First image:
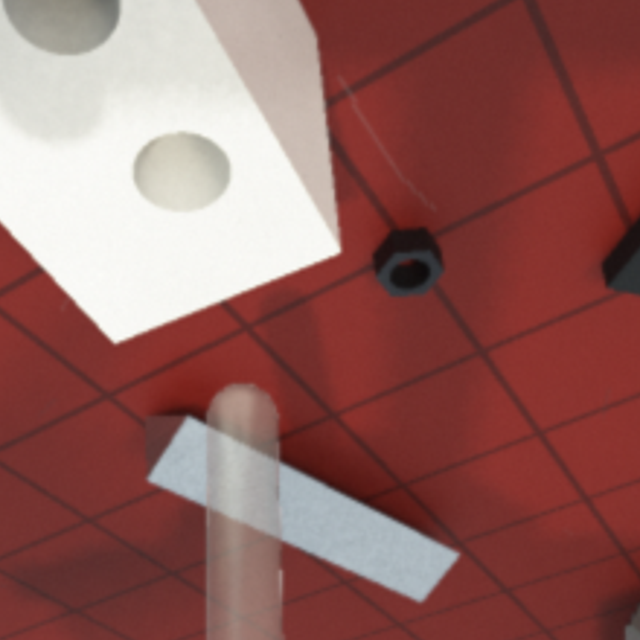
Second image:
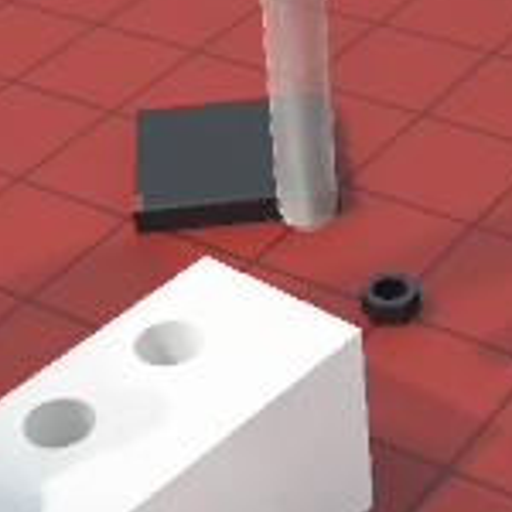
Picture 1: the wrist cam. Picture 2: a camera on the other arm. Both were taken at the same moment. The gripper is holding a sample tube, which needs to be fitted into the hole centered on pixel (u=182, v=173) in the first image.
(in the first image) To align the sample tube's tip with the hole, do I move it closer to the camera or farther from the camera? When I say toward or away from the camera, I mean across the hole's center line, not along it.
Closer

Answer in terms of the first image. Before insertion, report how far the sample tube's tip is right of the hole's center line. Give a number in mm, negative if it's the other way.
5.4

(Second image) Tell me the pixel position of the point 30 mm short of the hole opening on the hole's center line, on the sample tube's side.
(142, 172)

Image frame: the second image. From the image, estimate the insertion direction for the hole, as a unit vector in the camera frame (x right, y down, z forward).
[0.07, 0.79, 0.60]

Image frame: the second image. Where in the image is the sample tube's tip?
(308, 224)

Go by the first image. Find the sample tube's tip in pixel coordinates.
(242, 391)

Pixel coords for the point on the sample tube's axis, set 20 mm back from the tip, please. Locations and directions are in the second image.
(301, 113)

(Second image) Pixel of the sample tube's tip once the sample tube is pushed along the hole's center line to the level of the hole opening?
(313, 274)

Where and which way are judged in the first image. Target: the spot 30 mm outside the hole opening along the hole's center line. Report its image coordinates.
(194, 403)

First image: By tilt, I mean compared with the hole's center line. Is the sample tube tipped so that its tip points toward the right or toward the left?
Its tip points toward the right.

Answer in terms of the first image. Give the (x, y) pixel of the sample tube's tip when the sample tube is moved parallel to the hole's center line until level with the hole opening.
(238, 332)

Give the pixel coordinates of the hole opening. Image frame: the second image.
(169, 343)
